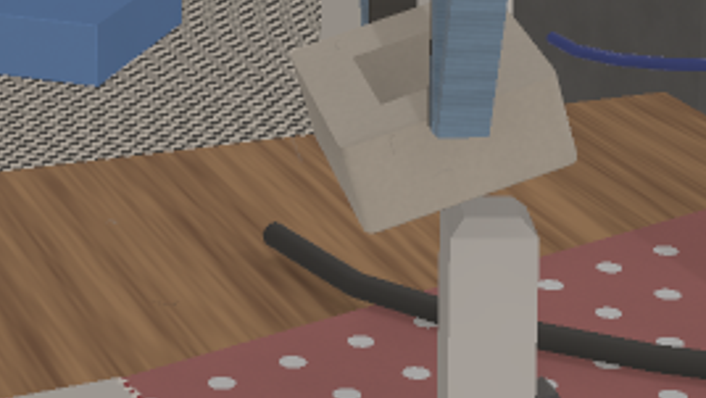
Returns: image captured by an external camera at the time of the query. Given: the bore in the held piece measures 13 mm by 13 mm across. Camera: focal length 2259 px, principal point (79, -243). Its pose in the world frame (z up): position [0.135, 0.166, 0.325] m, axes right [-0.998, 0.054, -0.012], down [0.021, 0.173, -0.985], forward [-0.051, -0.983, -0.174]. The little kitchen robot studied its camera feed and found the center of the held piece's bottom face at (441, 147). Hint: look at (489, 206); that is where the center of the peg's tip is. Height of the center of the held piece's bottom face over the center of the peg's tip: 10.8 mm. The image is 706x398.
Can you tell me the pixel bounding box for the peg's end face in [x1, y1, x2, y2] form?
[457, 196, 520, 217]

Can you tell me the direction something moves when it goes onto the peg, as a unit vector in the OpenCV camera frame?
[0.01, 0.98, 0.17]

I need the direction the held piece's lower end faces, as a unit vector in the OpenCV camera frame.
[0.29, 0.90, 0.33]

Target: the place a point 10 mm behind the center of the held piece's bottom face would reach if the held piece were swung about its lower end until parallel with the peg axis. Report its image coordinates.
(442, 67)

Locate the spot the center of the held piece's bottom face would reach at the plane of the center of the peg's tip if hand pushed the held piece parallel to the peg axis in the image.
(439, 231)

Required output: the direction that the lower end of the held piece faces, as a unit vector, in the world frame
[-0.29, -0.15, -0.94]

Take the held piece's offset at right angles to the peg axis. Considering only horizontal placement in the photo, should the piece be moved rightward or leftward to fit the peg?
It should be moved rightward.

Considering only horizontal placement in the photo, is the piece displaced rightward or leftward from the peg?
It's displaced leftward.

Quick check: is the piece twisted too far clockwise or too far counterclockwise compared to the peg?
counterclockwise

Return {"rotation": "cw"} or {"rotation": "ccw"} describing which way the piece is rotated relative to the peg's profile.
{"rotation": "ccw"}

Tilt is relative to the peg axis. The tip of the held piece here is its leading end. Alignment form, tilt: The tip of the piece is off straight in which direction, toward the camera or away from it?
The tip is off straight by 12.9° away from the camera.

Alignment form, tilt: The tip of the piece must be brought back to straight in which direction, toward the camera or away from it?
The tip must be brought back 12.9° toward the camera.

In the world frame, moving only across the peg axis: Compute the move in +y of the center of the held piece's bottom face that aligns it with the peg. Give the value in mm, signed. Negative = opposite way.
-7.6

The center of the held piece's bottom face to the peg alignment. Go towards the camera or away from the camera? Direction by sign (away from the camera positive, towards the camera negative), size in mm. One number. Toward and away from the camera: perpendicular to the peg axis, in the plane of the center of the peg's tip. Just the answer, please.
9.2

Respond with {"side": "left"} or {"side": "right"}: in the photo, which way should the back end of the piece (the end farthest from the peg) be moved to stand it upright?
{"side": "right"}

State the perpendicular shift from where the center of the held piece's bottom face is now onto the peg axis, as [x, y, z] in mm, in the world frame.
[-7.8, -7.6, 0.0]
